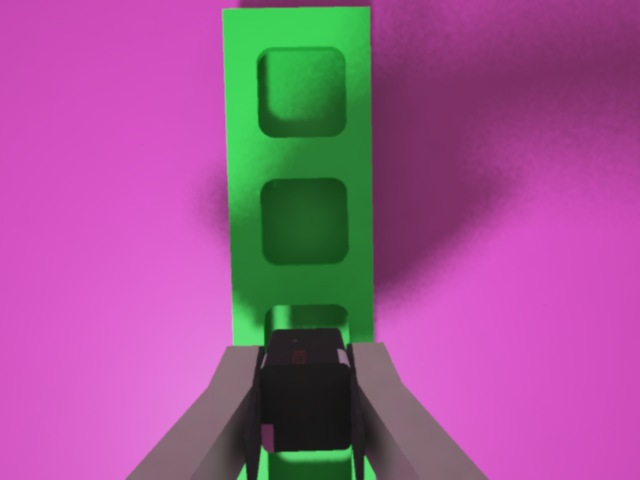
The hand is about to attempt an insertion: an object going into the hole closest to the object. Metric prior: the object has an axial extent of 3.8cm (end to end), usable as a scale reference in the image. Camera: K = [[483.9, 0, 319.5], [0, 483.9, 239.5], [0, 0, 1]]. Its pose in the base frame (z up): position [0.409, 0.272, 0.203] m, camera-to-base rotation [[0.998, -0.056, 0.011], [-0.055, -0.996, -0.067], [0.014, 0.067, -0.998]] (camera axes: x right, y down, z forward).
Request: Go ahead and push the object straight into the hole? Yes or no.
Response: Yes. It's lined up and straight, so push it straight in.
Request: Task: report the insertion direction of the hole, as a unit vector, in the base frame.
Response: [0.00, 0.00, -1.00]
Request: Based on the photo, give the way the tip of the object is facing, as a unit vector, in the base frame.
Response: [-0.01, 0.00, -1.00]
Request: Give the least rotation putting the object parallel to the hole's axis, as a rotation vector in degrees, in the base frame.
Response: [0, 0, 0]
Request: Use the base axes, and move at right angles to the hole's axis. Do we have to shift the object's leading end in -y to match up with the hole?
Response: no
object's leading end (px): (307, 362)
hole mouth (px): (307, 347)
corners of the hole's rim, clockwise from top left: (263, 305), (349, 303), (351, 388), (265, 390)
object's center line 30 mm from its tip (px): (306, 396)
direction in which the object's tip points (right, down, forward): [-0.02, -0.07, 1.00]
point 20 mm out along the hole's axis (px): (306, 364)
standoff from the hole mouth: 12.2 mm
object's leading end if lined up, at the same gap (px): (306, 357)
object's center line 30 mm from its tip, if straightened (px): (305, 396)
